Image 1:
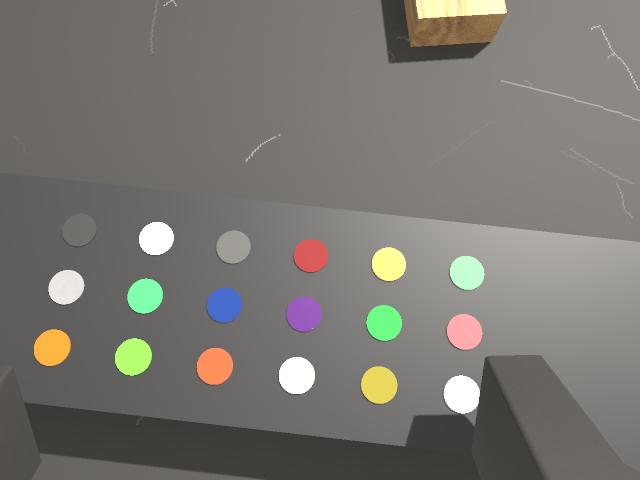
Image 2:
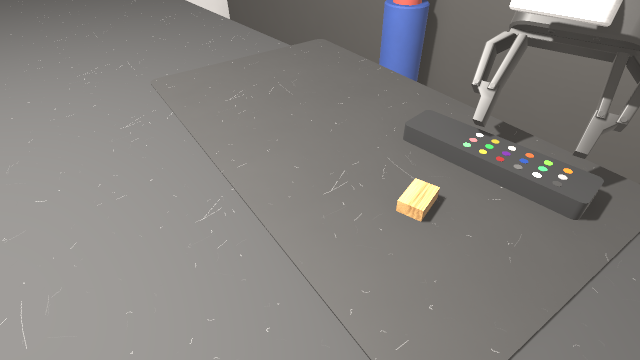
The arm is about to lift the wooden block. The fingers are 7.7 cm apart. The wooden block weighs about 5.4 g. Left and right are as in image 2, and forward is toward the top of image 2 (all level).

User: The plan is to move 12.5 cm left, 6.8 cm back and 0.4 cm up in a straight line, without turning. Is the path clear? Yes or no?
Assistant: Yes
